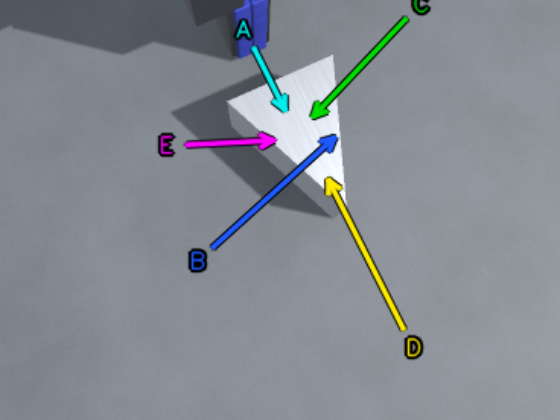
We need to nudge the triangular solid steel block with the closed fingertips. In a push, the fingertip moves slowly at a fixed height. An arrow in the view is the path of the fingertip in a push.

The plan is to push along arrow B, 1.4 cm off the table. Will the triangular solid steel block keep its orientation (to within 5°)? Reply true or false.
false
